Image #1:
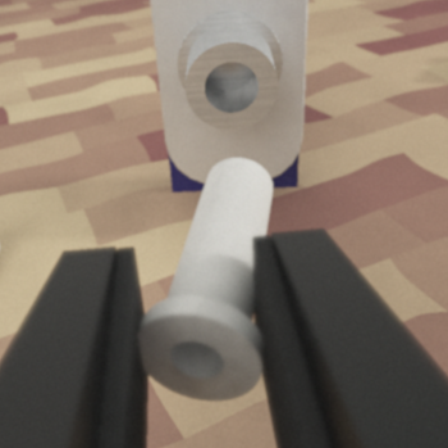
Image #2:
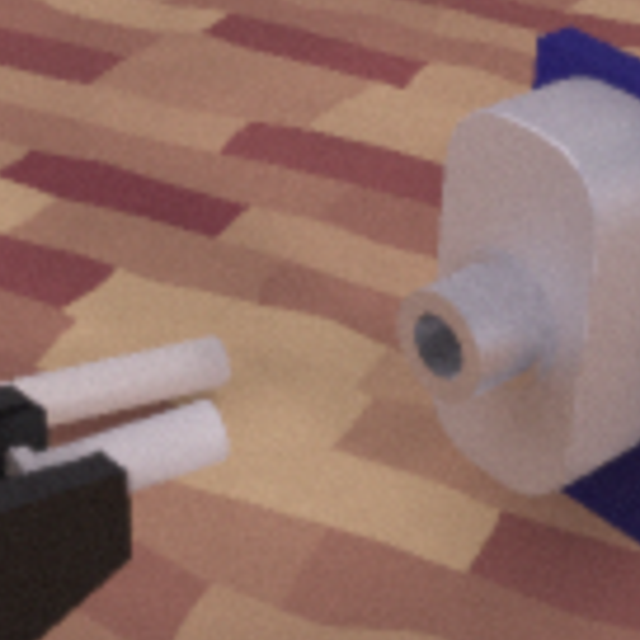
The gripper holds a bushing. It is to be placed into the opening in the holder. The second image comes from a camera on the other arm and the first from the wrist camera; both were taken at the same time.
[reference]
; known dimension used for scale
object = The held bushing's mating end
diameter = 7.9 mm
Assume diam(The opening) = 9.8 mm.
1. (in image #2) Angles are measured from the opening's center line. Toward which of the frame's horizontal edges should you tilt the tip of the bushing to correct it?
Toward the top edge
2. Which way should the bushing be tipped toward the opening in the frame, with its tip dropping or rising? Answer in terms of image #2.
rising
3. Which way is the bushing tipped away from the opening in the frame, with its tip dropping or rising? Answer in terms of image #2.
dropping
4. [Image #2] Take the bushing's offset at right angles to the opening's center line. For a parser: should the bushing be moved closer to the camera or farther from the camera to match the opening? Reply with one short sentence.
It should be moved farther from the camera.
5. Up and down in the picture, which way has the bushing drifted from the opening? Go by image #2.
Up
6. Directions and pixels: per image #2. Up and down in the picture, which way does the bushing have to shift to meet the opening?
Down
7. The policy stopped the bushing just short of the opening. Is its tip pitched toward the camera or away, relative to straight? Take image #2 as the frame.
Its tip is pitched toward the camera.
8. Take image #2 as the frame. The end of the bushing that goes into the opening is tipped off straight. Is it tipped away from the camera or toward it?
toward
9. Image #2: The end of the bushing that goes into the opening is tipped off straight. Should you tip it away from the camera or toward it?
away
